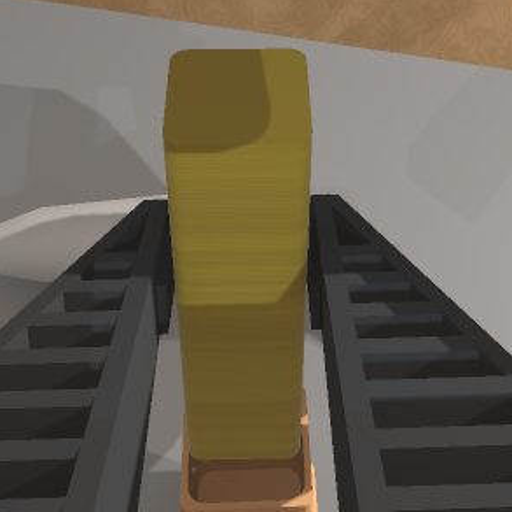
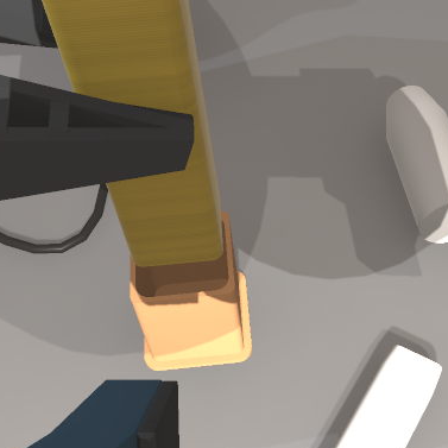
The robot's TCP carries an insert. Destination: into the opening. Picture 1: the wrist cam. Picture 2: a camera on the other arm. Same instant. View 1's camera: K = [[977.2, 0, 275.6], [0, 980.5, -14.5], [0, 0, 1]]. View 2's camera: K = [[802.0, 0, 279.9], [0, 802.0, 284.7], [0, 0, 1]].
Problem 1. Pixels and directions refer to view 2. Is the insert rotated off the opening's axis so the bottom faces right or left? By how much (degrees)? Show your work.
Bottom at (177, 226)
50 mm back along its center line: (135, 57)
If it were straight, that would be at (135, 53)
The difference has a component of 1.2 px left
At about 5.83 px/mm, that's 1.2 / 5.83 = 0.2 mm
Its back end leans asin(0.2 / 50) = 0° that way
=> 0 degrees
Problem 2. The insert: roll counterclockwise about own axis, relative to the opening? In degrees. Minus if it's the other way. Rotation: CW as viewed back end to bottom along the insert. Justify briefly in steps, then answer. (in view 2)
Across its bottom, its midline runs from (132, 230) to (221, 222)
Matched to the opening, that would run from (132, 230) to (221, 221)
So it's rolled about 1° clockwise
=> -1
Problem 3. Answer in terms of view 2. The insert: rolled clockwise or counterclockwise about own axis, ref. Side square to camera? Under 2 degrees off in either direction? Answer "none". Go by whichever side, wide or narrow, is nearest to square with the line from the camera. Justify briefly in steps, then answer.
Across its bottom, its midline runs from (132, 230) to (221, 222)
Square to the camera, that would run from (133, 236) to (220, 216)
So it's rolled about 10° clockwise
=> clockwise
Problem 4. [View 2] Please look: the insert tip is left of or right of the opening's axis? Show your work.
Bottom at (177, 226), opening at (181, 255)
Gap along the axis ≈ 11.4 mm
Pushed straight in, it lands at (184, 255)
Its miss has a component of 2.9 px right
Scale that way ≈ 4.24 px/mm
Offset = 2.9 / 4.24 = 0.7 mm
=> right
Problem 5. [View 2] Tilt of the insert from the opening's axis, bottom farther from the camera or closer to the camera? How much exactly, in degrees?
farther, 1 degree
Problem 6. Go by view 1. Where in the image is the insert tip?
(244, 406)
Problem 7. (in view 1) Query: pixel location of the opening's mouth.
(246, 444)
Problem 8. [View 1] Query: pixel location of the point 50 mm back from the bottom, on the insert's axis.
(240, 219)
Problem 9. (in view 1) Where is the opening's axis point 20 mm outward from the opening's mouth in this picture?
(242, 382)
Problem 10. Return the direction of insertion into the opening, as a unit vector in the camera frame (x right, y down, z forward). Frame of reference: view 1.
[0.01, 0.82, 0.57]
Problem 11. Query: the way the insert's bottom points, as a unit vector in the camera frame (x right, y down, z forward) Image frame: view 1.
[-0.01, 0.82, 0.57]
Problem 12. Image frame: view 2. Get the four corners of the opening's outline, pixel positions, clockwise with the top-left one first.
(135, 223), (223, 214), (229, 289), (135, 298)
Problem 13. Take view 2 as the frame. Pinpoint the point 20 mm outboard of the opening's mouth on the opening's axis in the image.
(168, 202)
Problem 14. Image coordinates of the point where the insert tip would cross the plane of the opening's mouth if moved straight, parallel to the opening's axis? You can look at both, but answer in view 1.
(246, 440)
